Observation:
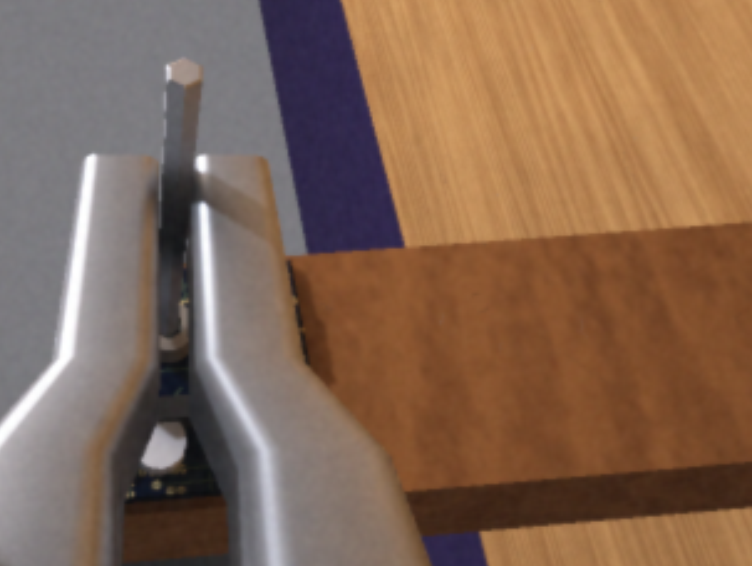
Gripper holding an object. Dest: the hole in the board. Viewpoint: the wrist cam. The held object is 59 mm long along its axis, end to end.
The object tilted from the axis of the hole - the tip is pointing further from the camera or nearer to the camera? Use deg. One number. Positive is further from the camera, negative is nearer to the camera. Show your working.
Tip at (166, 324)
50 mm back along its center line: (180, 128)
If it were straight, that would be at (172, 139)
The difference has a component of 12.1 px further from the camera
At about 8.35 px/mm, that's 12.1 / 8.35 = 1.4 mm
Its back end leans asin(1.4 / 50) = 2° that way, so its tip points nearer to the camera
So: -2

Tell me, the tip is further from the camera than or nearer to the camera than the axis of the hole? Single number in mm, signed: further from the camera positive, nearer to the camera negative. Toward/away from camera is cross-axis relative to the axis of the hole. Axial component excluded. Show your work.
Tip at (166, 324), hole at (168, 325)
Gap along the axis ≈ 1.3 mm
Pushed straight in, it lands at (166, 327)
Its miss has a component of 2.6 px nearer to the camera
Scale that way ≈ 6.52 px/mm
Offset = 2.6 / 6.52 = 0.4 mm
So: -0.4

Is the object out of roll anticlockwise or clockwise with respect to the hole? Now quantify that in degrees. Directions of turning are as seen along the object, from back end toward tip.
clockwise, 5 degrees
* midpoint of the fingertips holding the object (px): (173, 206)
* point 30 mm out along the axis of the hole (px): (172, 232)
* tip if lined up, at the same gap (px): (168, 321)
